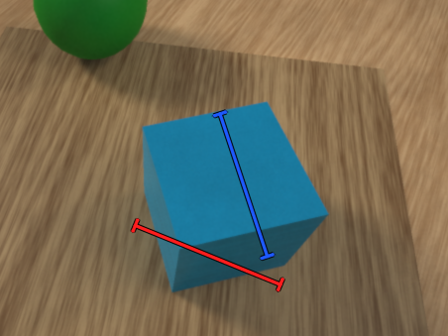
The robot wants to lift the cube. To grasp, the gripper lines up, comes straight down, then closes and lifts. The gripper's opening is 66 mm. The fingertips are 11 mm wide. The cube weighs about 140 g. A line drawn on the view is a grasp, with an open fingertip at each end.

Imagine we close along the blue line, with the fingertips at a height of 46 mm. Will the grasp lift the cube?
Yes
